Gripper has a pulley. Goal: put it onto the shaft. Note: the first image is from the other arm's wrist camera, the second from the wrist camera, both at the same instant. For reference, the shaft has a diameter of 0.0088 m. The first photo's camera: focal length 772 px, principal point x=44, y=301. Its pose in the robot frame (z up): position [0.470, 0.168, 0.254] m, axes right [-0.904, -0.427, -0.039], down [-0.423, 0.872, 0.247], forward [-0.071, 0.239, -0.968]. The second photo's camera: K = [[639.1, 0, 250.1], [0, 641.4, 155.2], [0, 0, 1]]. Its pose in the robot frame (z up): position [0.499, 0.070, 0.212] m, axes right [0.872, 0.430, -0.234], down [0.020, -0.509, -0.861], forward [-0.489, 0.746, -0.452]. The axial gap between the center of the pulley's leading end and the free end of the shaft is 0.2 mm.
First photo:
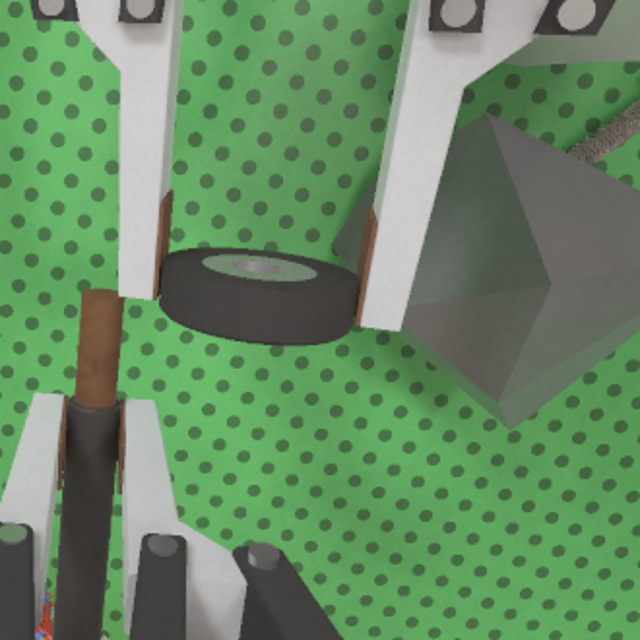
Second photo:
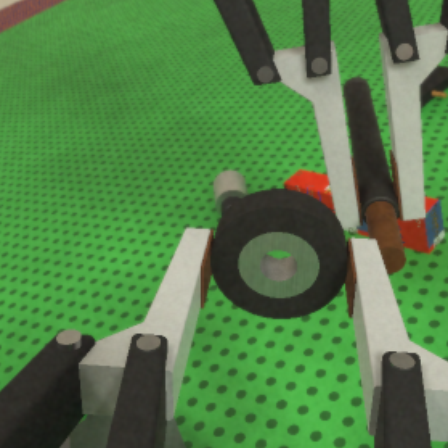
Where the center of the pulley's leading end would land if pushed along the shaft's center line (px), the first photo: x=251, y=317
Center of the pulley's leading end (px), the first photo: x=252, y=316
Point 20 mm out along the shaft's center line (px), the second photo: x=399, y=311
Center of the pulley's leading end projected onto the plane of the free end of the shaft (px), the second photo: x=279, y=243

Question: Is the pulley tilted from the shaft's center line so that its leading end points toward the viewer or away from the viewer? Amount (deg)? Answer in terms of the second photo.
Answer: 0°

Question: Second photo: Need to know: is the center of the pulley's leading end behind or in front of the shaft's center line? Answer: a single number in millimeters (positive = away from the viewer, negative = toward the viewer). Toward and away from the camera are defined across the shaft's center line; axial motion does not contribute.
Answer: -7
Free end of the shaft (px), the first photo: x=103, y=293

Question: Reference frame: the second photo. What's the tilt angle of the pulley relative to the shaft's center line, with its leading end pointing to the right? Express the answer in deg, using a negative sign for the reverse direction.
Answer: 0
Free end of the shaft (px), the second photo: x=389, y=260
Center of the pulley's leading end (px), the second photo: x=279, y=243
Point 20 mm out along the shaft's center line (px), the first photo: x=111, y=195
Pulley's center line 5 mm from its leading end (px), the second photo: x=279, y=255

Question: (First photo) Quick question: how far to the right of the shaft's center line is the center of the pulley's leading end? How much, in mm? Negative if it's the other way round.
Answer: 29

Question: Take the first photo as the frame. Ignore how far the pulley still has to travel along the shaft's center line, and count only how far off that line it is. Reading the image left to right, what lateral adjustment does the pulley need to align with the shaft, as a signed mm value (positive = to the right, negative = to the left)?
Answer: -29 mm
